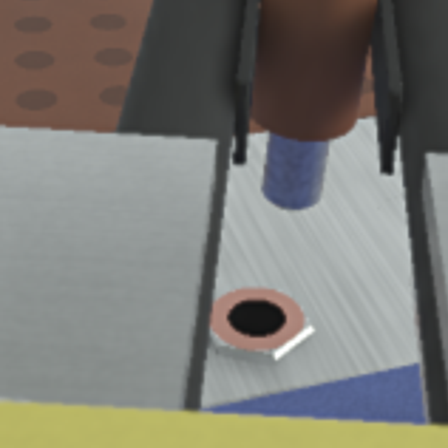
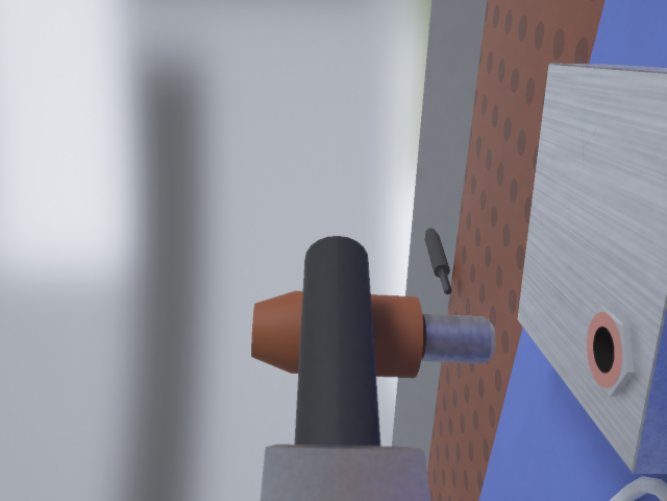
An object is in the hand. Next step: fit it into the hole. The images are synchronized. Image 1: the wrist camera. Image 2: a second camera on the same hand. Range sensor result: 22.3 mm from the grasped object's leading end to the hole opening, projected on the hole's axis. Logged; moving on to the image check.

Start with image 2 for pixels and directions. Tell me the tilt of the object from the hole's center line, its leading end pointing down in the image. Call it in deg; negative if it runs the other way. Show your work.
Leading end at (490, 340)
30 mm back along its center line: (325, 333)
If it were straight, that would be at (324, 339)
The difference has a component of 6.0 px up in the image
At about 5.67 px/mm, that's 6.0 / 5.67 = 1.1 mm
Its back end leans asin(1.1 / 30) = 2° that way, so its leading end points down in the image
=> 2
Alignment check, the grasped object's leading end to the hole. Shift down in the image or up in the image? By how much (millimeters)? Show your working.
Leading end at (490, 340), hole at (603, 349)
Gap along the axis ≈ 22.3 mm
Pushed straight in, it lands at (611, 340)
Its miss has a component of 8.9 px up in the image
Scale that way ≈ 5.49 px/mm
Offset = 8.9 / 5.49 = 1.6 mm
=> 1.6 mm down
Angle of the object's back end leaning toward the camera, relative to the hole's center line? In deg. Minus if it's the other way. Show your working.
If it were straight, the object would be seen about 74° from end-on
It's seen about 71° from end-on
Its back end leans 74 - 71 = 3° toward the camera, so its leading end points away from the camera
=> 3
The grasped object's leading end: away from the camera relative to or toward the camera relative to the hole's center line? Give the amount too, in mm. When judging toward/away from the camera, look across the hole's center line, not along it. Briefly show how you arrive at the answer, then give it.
Image 2: leading end at (490, 340), hole at (603, 349)
Image 1: leading end at (290, 198), hole at (256, 317)
Let g be the gap along the axis, d the offset away from image 2's camera, and s the offset downward in image 2
s ≈ -1.6 mm
In image 2 it looks 18.7 mm out along the axis: 0.9 g + 0.43 d = 18.7
In image 1 it looks 3.6 mm across the axis (right is positive): -0.73 d - 0.68 s = 3.6
Solving: g = 22.4 mm, d = -3.4 mm
=> 3.4 mm toward
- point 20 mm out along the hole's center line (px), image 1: (263, 206)
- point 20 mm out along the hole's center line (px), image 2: (497, 349)
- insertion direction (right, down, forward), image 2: [1.00, 0.01, 0.04]
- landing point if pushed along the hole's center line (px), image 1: (281, 324)
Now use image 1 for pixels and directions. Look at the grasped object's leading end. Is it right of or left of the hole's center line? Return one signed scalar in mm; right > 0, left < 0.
3.6
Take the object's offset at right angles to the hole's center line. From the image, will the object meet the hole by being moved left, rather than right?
Yes
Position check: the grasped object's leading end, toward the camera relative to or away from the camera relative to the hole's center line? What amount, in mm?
1.1 mm toward
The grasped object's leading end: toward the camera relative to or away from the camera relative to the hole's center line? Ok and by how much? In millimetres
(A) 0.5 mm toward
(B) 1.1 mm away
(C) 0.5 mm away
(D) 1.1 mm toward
D
